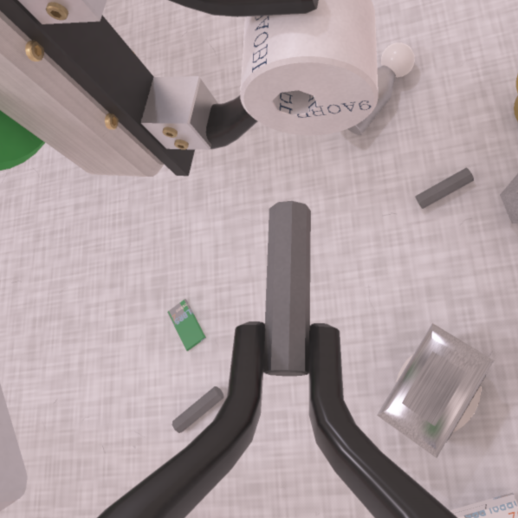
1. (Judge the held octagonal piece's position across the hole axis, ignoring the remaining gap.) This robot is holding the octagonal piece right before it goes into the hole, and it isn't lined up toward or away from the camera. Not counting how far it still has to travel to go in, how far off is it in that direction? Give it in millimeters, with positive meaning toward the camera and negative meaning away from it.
-4.7 mm

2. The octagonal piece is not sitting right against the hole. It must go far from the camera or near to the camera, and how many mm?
Near to the camera, by 4.7 mm.

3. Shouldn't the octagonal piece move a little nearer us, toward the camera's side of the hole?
Yes
